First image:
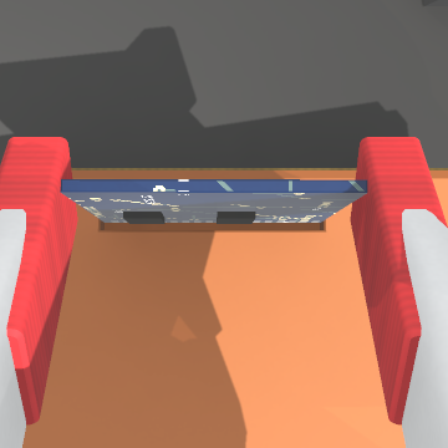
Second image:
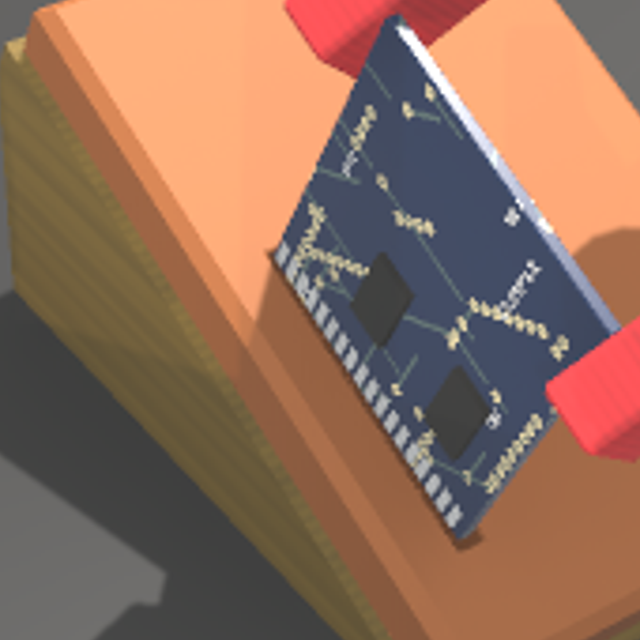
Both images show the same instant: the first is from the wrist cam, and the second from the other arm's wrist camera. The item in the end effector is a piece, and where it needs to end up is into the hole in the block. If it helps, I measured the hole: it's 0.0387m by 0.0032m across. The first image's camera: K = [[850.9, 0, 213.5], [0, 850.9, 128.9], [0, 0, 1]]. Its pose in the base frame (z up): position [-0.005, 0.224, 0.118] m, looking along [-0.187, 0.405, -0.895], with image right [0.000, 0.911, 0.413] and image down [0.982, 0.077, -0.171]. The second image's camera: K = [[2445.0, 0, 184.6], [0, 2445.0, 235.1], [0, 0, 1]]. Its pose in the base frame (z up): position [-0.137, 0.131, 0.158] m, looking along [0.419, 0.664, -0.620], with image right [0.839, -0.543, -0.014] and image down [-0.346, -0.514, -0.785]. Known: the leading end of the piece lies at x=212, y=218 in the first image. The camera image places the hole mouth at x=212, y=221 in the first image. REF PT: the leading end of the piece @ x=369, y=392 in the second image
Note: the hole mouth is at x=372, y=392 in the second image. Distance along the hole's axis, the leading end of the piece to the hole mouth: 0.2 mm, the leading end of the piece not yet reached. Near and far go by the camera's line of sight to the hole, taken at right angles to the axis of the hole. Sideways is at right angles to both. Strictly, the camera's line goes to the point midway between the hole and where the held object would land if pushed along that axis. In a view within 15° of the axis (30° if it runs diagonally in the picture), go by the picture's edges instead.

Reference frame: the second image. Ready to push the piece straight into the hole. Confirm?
Yes. It's lined up and straight, so push it straight in.
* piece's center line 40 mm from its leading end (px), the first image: x=214, y=190
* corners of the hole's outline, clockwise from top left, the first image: x=100, y=211, x=324, y=211, x=324, y=230, x=99, y=230
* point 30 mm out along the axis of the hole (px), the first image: x=212, y=203
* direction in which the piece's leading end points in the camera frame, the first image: [-0.01, 0.19, 0.98]
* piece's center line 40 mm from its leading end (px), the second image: x=485, y=196
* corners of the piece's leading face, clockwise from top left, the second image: x=272, y=256, x=284, y=251, x=470, y=535, x=457, y=541
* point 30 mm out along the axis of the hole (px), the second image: x=458, y=251
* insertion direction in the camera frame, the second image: [-0.21, 0.50, 0.84]
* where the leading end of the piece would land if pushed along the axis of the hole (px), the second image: x=368, y=393
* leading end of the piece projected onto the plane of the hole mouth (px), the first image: x=212, y=218
